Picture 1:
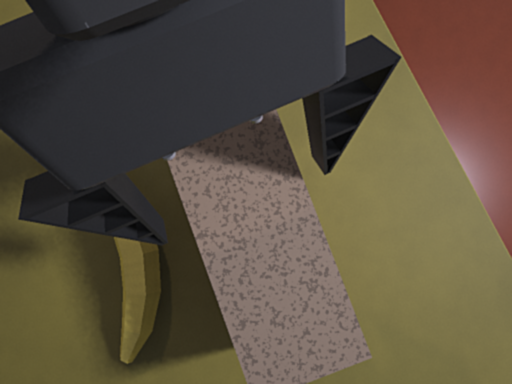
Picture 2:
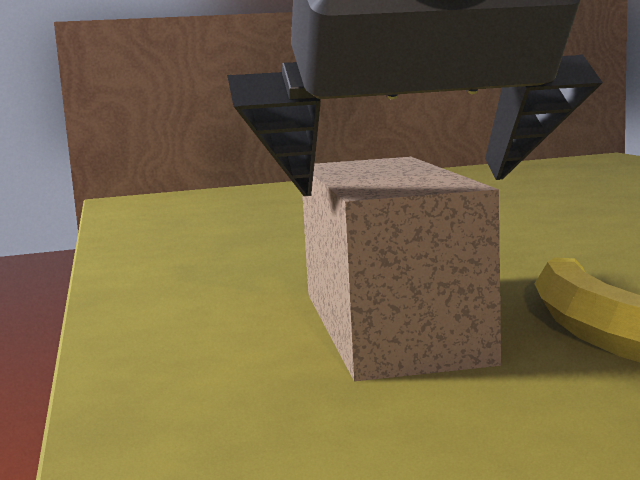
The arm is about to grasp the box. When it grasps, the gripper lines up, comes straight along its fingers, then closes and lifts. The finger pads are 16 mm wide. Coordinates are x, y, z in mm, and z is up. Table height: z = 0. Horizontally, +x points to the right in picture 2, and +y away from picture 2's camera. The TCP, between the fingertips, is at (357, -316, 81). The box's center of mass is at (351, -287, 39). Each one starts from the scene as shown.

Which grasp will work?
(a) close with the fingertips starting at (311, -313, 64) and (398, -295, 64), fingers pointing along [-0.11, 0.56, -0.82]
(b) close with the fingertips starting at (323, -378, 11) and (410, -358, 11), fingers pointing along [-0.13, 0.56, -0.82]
(a)

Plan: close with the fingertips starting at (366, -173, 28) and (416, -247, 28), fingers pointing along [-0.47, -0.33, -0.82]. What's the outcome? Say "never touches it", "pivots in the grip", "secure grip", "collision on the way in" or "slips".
never touches it

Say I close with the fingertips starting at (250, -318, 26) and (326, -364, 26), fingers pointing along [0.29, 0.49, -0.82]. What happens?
A finger hits the box on the way in.

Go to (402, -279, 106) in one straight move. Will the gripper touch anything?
No

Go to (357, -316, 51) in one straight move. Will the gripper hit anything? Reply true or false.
false

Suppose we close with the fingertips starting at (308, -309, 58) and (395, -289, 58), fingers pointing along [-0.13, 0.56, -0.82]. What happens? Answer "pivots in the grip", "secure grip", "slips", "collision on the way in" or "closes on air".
secure grip

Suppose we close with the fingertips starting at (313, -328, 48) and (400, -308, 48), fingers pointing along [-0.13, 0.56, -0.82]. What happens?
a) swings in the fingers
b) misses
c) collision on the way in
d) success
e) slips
d
